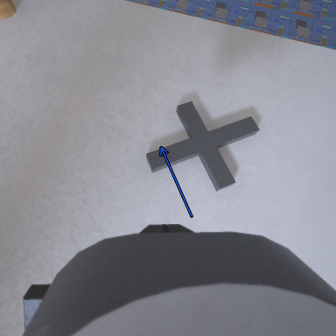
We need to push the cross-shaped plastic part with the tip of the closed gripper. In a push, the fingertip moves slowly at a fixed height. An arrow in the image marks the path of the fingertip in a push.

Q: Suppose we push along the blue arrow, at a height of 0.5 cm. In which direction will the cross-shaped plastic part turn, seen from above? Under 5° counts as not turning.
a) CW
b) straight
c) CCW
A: a
